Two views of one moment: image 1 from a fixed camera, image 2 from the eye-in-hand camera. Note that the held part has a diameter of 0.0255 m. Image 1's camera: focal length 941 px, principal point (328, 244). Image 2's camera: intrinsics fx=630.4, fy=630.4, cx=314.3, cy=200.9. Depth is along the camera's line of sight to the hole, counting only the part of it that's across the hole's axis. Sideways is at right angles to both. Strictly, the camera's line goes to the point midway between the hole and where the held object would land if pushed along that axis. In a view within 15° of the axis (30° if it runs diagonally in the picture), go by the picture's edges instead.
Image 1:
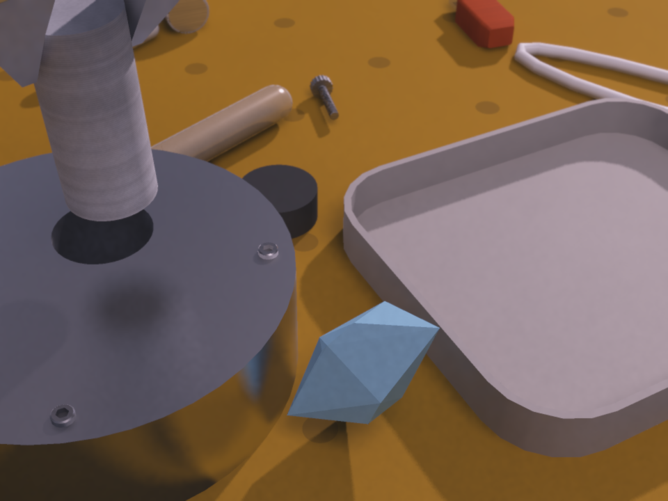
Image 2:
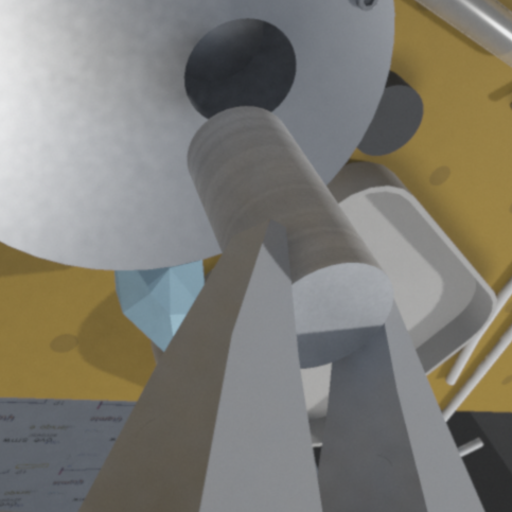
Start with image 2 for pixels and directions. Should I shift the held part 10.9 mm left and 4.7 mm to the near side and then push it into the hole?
Not yet. That move goes the wrong way. Move the held part 10.9 mm right and 4.7 mm to the near side. Then slide it straight in.
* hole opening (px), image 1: (102, 231)
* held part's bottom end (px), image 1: (111, 191)
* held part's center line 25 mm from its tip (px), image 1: (94, 116)
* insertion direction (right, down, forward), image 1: [0.00, 0.76, 0.65]
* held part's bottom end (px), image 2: (239, 154)
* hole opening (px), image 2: (242, 74)
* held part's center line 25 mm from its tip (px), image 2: (273, 215)
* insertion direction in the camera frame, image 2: [-0.39, -0.59, 0.71]
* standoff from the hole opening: 21.8 mm
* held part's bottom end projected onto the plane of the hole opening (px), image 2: (214, 109)
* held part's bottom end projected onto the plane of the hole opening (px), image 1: (122, 251)
